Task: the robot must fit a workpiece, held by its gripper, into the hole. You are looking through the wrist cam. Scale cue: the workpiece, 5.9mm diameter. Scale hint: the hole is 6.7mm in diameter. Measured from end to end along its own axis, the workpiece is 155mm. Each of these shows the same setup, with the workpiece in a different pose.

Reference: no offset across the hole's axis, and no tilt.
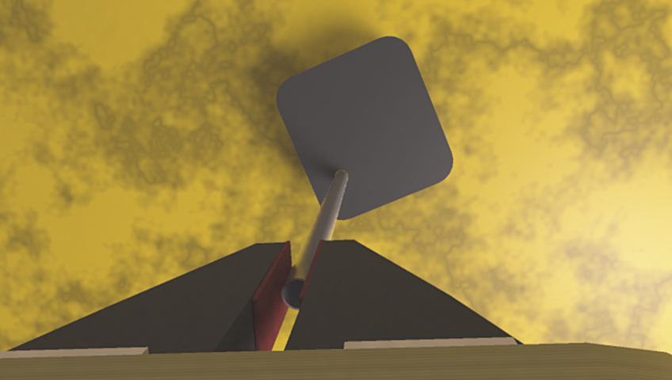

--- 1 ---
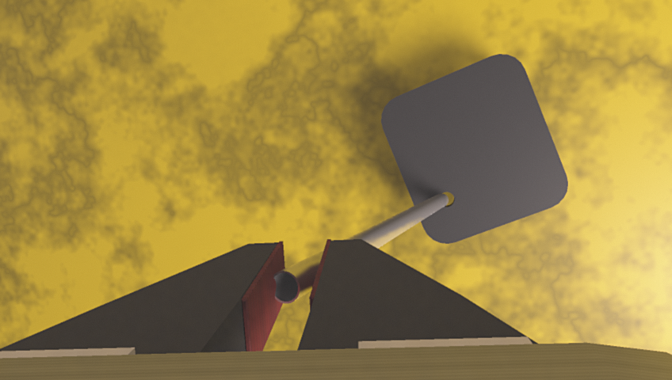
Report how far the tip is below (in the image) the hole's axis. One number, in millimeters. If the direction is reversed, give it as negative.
+0.2

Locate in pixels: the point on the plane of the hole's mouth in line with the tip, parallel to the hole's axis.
[441, 199]

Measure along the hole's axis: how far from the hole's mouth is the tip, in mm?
Unclear when looking along the axis: about 0 to 22 mm. A look from the side would help.

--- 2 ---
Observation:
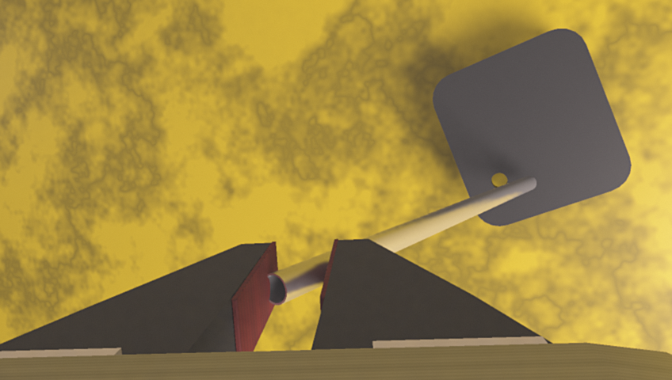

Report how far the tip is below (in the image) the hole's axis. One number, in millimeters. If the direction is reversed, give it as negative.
-0.7

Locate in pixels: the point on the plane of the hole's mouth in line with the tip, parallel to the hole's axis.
[528, 180]

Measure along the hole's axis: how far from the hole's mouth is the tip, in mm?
Unclear when looking along the axis: about 4 to 29 mm. A look from the side would help.

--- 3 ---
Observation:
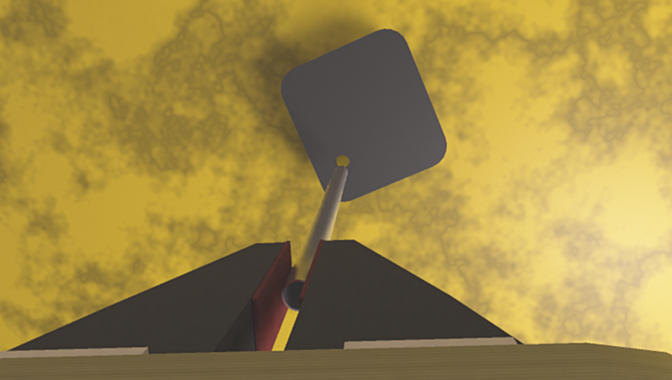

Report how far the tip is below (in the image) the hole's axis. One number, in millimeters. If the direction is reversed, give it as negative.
+2.2

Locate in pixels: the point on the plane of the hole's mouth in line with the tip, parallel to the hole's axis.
[342, 166]

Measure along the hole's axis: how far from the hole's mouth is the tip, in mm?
Unclear when looking along the axis: about 13 to 41 mm. A look from the side would help.
